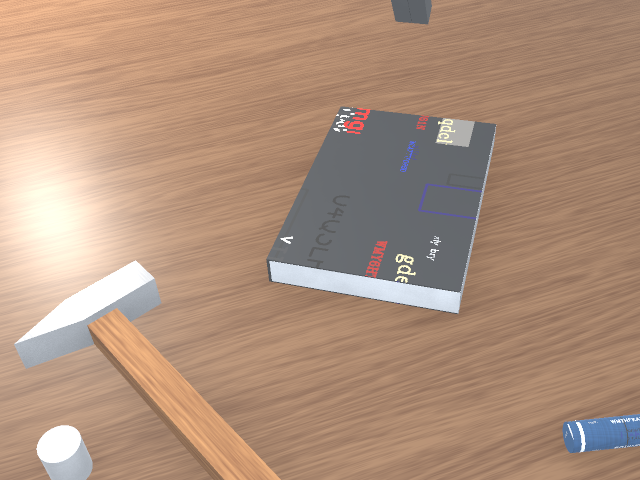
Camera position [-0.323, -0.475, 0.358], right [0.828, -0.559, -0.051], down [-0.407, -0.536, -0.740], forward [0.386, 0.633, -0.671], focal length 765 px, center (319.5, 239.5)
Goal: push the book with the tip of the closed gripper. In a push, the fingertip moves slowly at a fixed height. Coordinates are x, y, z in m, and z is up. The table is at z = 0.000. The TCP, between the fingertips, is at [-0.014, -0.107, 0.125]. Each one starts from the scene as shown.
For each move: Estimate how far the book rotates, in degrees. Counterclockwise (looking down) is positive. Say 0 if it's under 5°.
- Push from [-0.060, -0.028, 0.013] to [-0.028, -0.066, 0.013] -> -14
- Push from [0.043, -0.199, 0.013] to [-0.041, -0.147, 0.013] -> 0
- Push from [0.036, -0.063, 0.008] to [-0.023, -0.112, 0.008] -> 0
